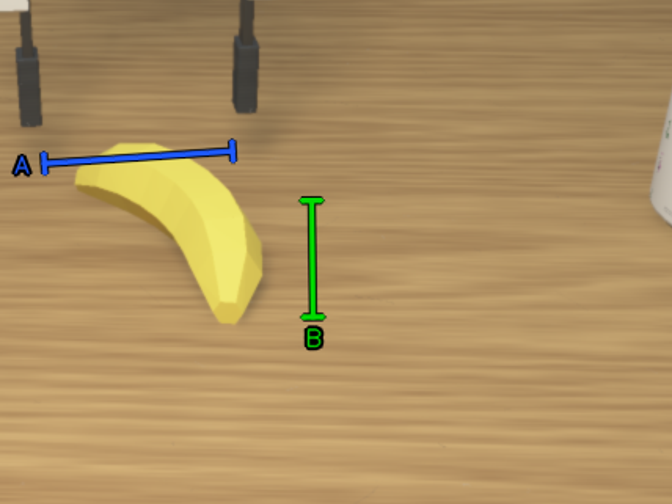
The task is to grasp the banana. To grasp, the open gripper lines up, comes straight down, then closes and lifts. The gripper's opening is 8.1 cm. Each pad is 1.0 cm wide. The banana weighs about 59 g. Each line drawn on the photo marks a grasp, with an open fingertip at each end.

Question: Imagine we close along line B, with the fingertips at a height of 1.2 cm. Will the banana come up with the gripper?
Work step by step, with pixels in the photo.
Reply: Open fingertips: (313, 317) and (311, 200)
Way in: clear.
Between the pads: nothing. They close 1.5 cm to the side of it.
Answer: No
